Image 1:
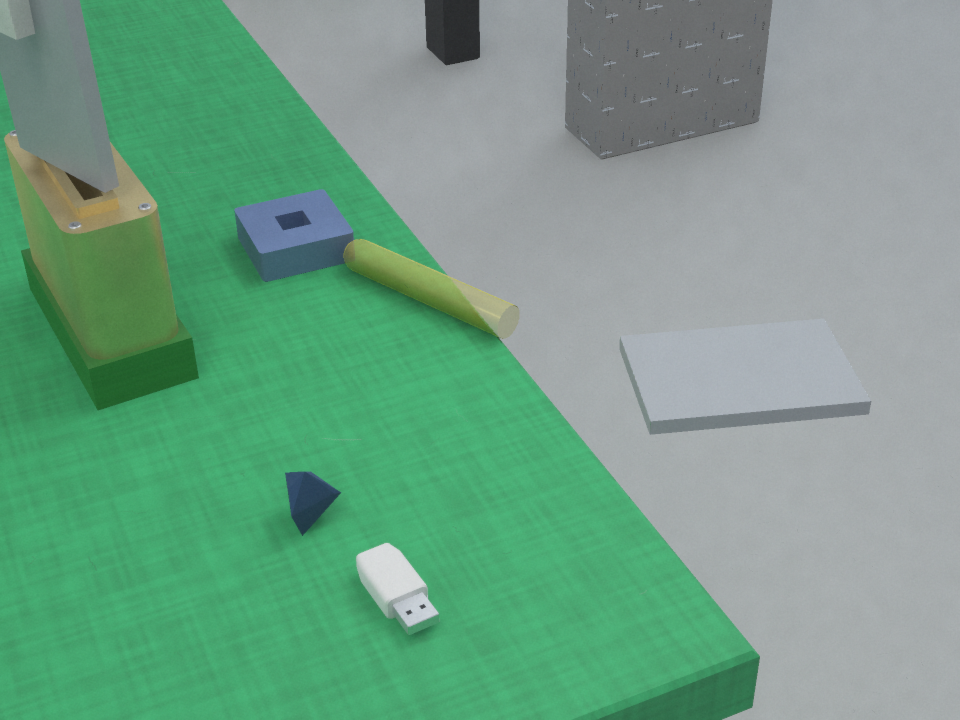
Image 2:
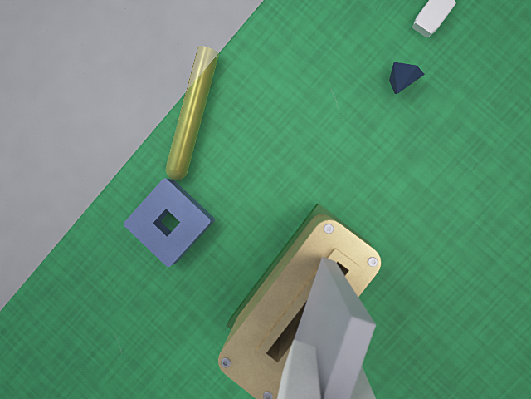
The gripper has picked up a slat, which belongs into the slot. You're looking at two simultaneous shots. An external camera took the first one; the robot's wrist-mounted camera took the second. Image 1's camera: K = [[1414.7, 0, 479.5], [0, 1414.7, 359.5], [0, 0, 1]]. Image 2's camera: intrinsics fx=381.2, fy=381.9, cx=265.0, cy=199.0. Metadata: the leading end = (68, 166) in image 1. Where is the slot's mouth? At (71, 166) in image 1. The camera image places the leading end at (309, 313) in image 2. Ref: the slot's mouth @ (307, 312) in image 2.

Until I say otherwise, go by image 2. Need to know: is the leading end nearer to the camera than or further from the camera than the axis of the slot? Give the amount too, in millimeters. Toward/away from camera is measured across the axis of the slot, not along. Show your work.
Image 2: leading end at (309, 313), slot at (307, 312)
Image 1: leading end at (68, 166), slot at (71, 166)
Let g be the gap along the axis, d the offset away from image 2's camera, and s the offset to the right in image 2
s ≈ 1.2 mm
In image 2 it looks 0.8 mm out along the axis: 0.3 g + 0.96 d - 0.01 s = 0.8
In image 1 it looks 0.1 mm out along the axis: 0.89 g + 0.27 d - 0.37 s = 0.1
Solving: g = 0.4 mm, d = 0.7 mm
Answer: further, 0.7 mm
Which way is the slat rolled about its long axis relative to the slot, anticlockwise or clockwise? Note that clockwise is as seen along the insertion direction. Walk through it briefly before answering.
Across its leading end, its midline runs from (303, 311) to (316, 316)
Matched to the slot, that would run from (304, 309) to (315, 318)
So it's rolled about 19° anticlockwise
Answer: anticlockwise
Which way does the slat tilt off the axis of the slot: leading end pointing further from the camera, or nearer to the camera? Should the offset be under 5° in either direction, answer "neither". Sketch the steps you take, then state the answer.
If it were straight, the slat would be seen about 17° from end-on
It's seen about 18° from end-on
Its back end leans 18 - 17 = 1° further from the camera, so its leading end points nearer to the camera
Answer: neither
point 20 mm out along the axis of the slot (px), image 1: (62, 121)
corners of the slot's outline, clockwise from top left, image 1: (42, 139), (60, 134), (103, 195), (84, 200)
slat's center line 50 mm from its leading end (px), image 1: (41, 52)
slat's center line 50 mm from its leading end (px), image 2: (316, 356)
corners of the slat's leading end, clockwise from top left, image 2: (322, 256), (335, 260), (297, 370), (284, 366)
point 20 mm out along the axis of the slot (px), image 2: (308, 325)
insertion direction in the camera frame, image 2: [0.08, -0.01, 1.00]
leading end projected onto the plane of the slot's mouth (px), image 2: (309, 313)
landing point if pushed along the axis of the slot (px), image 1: (68, 167)
